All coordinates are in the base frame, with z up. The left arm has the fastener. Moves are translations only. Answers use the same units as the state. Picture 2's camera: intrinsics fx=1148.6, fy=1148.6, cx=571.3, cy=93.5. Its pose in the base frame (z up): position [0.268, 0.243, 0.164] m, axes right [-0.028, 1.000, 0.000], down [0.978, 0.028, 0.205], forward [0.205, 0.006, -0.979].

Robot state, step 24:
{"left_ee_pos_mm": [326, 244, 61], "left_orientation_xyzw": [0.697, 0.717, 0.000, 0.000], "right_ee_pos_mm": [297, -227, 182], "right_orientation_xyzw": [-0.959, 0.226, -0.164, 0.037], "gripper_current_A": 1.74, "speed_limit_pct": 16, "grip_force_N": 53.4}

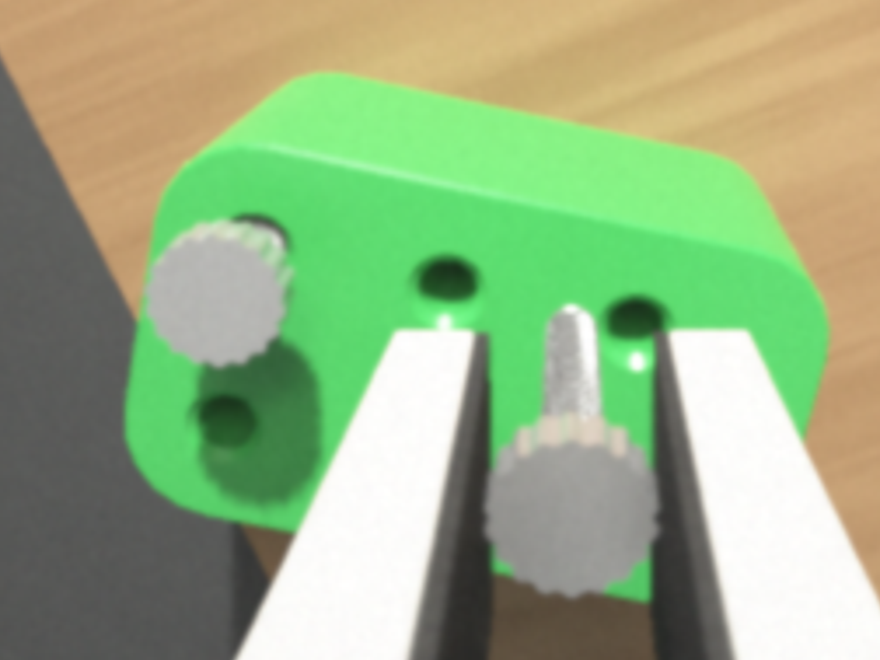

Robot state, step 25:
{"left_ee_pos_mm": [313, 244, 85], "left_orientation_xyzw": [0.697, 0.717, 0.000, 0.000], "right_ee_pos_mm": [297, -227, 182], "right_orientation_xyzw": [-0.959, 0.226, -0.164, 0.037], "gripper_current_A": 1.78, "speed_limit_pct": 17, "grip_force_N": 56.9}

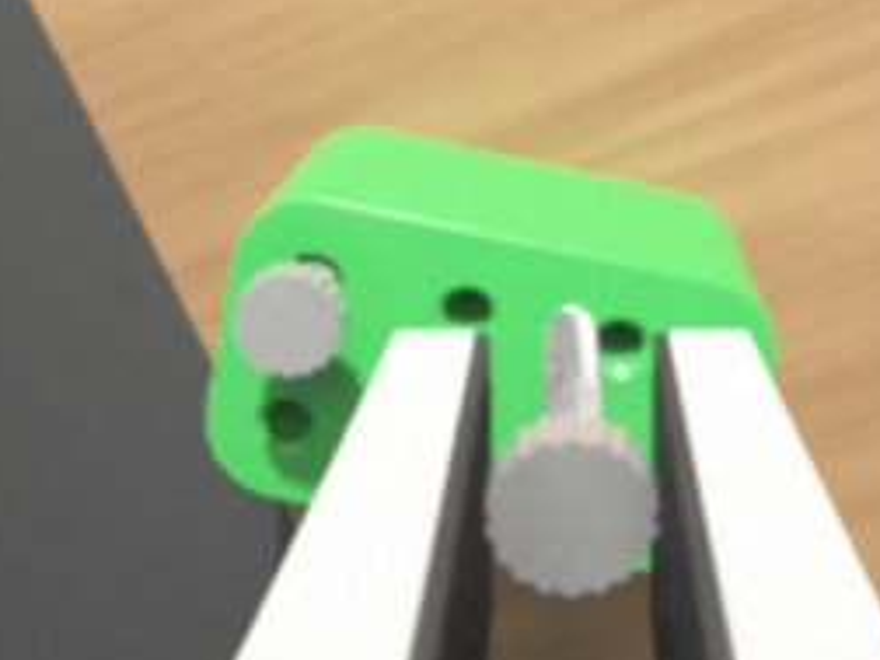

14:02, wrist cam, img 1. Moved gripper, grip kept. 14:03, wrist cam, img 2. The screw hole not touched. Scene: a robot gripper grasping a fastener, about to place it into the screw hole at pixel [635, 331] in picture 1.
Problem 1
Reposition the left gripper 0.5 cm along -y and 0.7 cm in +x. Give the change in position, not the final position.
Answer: [7, -5, 0]

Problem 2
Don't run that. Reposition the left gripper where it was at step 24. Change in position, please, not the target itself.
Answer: [13, 0, -24]

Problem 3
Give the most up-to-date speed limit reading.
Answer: 17%
